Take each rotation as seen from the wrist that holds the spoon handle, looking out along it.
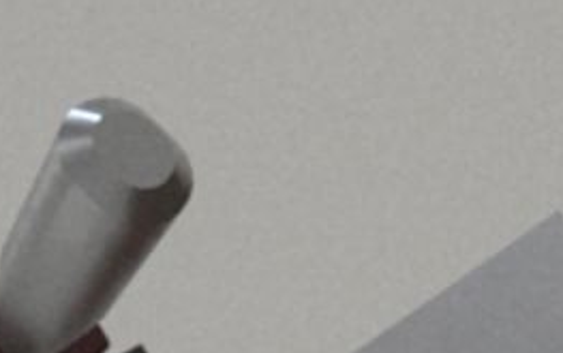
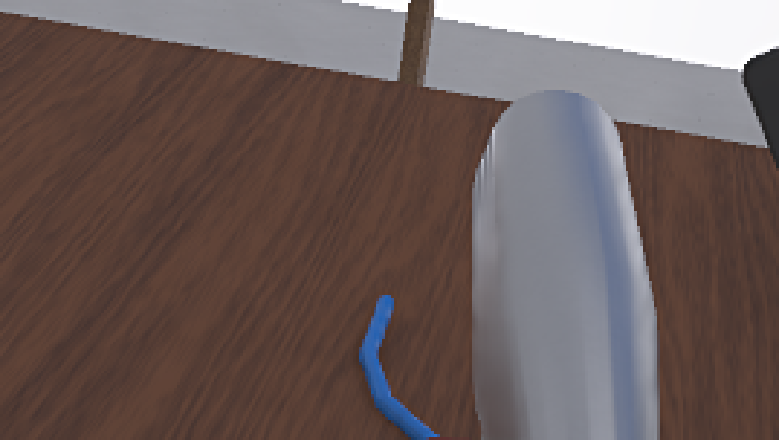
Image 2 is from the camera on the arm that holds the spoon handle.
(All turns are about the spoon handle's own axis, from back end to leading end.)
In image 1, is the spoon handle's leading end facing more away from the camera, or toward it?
Toward

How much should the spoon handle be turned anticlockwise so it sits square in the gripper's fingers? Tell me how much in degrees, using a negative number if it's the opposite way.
15.5

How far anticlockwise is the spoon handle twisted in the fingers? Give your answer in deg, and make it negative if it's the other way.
-15.5
